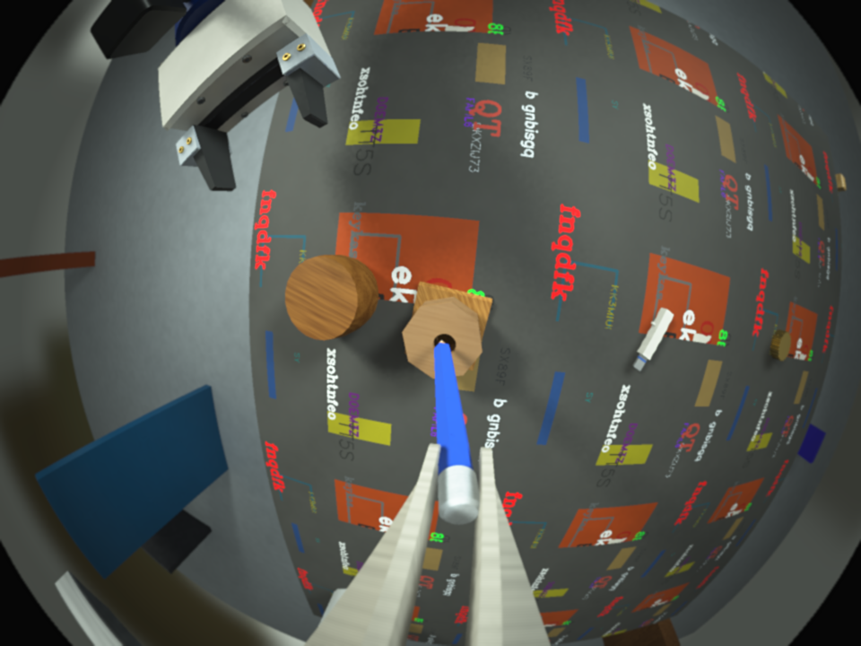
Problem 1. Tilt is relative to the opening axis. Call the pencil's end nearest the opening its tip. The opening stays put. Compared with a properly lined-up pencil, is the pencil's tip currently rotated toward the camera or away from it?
The tip is rotated 3° away from the camera.
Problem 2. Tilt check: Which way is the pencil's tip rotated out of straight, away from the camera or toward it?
The tip is rotated 3° away from the camera.
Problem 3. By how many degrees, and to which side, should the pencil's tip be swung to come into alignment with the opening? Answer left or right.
8 degrees, right
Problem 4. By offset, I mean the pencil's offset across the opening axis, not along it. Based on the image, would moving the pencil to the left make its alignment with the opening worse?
Yes
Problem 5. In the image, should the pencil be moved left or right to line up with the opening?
Right
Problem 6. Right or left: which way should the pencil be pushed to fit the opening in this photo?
It should be pushed to the right.
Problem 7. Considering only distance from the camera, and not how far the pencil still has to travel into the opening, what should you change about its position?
Move it farther from the camera
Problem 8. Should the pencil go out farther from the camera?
Yes
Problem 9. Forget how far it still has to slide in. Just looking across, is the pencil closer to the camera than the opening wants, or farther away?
closer
